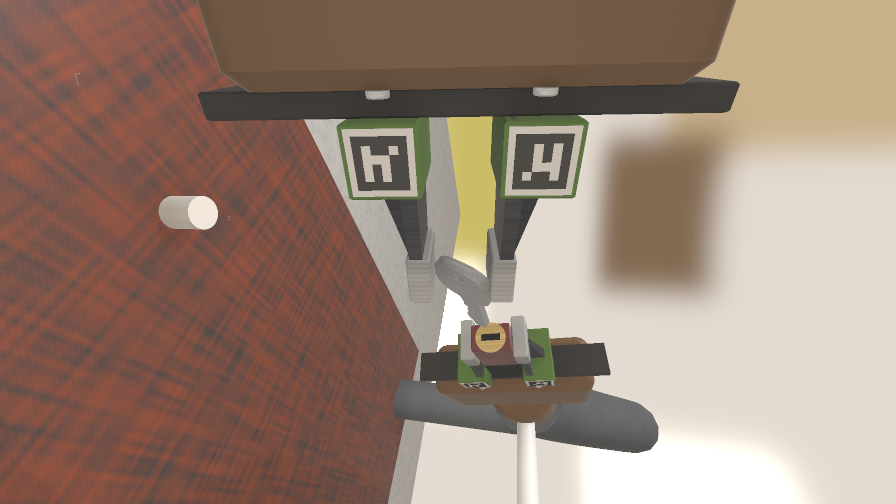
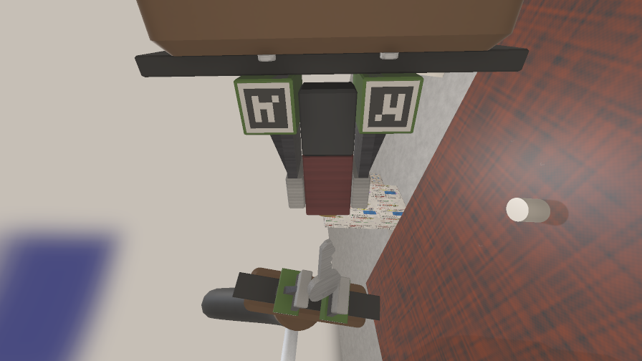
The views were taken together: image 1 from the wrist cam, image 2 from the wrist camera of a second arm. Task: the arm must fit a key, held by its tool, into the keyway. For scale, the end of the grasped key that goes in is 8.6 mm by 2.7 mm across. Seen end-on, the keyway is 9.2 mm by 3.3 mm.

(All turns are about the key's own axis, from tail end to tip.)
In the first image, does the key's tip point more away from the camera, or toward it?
away
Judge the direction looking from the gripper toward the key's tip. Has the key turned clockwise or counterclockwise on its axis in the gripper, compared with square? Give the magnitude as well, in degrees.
clockwise, 32 degrees
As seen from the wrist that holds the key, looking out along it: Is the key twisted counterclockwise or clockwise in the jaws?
clockwise
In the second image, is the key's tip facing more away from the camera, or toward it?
toward
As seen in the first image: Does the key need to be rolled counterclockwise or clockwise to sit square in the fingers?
counterclockwise
